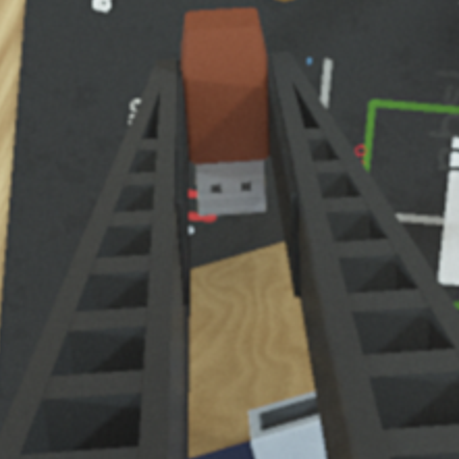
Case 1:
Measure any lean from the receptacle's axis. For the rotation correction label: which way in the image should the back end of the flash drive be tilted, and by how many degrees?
Left, 11°
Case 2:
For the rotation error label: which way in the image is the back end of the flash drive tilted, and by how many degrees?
Right, 11°
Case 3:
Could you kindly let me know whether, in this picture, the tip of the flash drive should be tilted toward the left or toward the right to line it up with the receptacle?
The tip should be tilted toward the right.
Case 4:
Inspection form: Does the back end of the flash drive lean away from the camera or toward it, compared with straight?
The back end leans 16° toward the camera.
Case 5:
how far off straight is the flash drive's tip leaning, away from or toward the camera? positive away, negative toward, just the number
+16°
